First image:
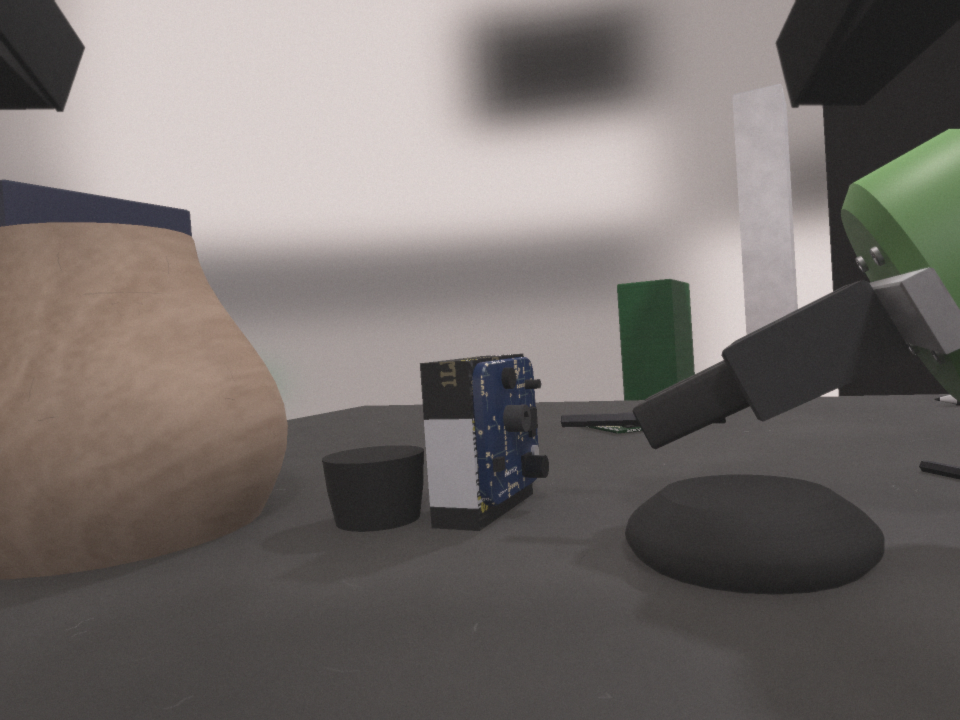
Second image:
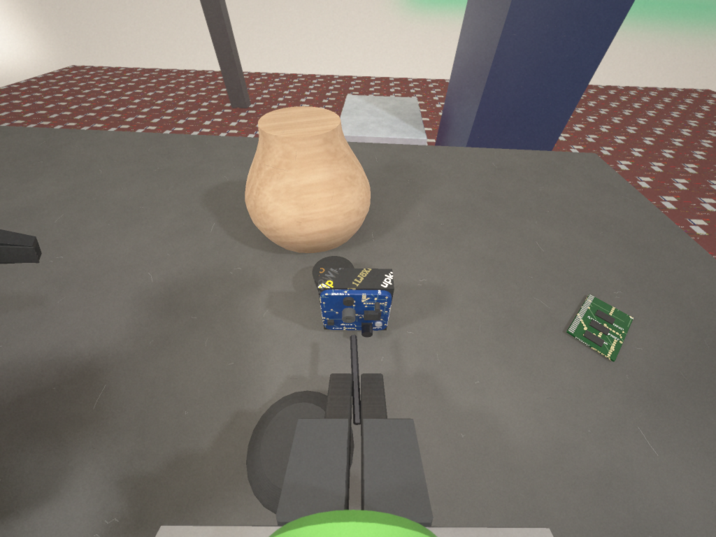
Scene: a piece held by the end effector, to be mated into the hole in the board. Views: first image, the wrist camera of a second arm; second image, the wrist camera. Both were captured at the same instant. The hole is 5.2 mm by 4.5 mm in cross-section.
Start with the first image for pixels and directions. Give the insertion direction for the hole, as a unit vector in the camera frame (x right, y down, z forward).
[-0.91, 0.05, 0.42]

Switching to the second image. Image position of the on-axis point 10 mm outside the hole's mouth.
(348, 333)

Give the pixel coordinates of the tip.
(353, 336)

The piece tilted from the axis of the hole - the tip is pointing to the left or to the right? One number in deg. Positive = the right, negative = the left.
-3.4

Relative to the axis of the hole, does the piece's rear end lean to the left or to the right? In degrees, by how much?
Right, 3.4 degrees

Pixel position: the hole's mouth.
(348, 319)

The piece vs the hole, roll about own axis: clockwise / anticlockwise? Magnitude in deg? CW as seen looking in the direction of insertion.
Unclear from this view: probably between 9.0 degrees clockwise and 26.0 degrees anticlockwise. A closer look or another angle would help.

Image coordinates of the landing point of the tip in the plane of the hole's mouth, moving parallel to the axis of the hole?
(353, 320)

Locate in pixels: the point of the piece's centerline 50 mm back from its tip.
(357, 423)

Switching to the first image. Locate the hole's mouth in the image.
(526, 418)

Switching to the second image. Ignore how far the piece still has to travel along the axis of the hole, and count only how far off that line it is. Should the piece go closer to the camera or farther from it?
Closer

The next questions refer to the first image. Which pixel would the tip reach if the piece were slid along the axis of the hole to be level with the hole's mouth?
(530, 421)

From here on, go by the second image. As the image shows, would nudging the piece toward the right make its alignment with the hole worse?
Yes

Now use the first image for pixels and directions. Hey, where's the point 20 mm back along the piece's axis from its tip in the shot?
(623, 419)

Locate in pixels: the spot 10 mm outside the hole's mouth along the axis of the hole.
(555, 417)

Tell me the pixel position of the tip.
(562, 420)
